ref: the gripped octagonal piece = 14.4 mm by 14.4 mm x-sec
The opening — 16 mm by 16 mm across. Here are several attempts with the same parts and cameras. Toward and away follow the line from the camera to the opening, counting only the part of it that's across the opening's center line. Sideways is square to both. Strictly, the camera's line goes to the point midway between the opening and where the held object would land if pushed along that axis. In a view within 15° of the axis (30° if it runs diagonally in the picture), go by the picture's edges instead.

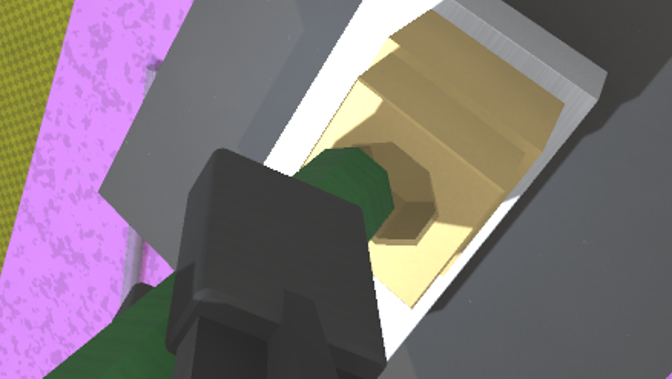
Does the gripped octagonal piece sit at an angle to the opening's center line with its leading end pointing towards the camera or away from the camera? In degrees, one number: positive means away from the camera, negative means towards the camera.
3.1

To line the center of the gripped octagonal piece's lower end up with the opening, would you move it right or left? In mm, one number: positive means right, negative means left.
4.3

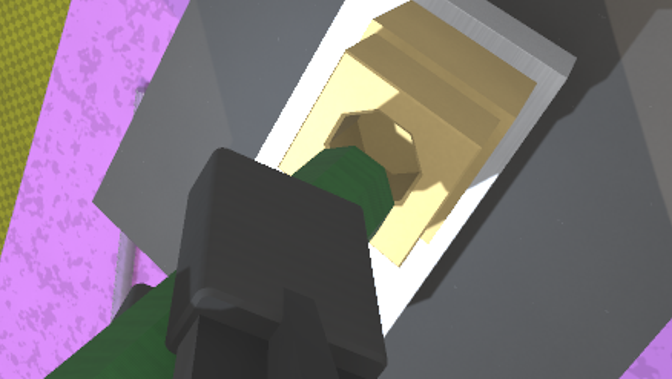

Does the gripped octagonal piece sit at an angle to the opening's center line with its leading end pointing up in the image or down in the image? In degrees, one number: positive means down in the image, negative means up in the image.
-0.2

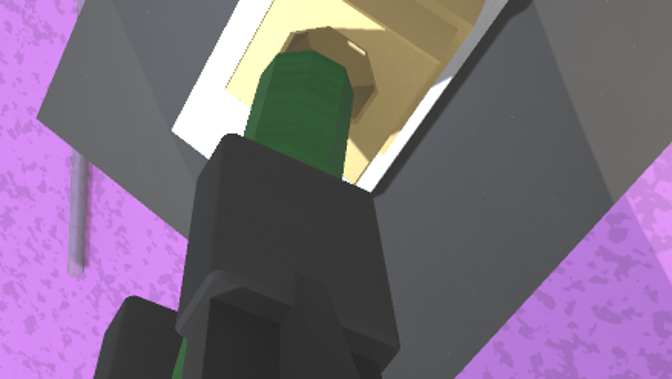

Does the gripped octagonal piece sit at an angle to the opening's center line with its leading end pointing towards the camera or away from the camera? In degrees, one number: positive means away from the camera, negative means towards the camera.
-9.2

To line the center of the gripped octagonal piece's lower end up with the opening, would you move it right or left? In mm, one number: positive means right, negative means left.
1.4

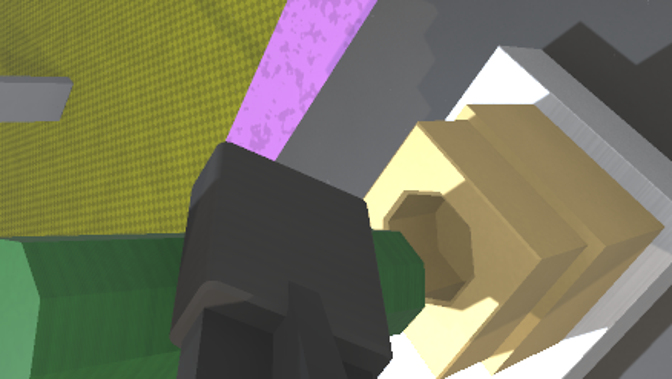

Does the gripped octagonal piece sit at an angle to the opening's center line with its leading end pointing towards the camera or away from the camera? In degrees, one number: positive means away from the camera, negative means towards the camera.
7.4

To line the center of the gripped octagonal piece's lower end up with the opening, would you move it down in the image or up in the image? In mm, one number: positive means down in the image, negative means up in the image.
-3.1

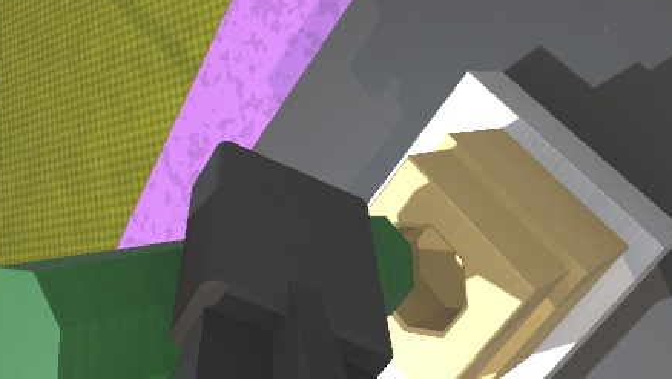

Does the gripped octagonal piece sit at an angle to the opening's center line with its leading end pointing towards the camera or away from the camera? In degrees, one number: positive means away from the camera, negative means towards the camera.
4.5

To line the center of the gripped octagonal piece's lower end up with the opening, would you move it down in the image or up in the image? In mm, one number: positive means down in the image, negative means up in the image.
4.5

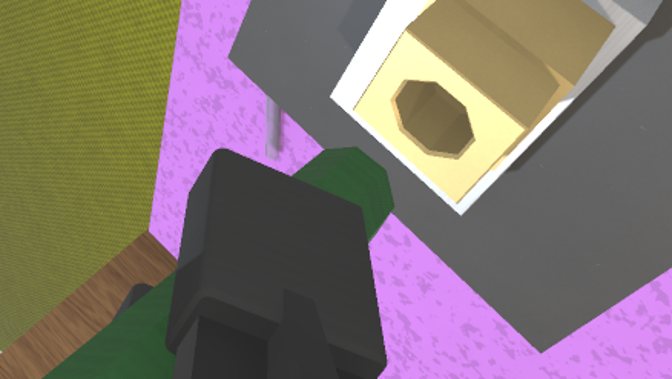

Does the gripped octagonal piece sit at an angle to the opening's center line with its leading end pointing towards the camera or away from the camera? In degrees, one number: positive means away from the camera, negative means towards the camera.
21.9
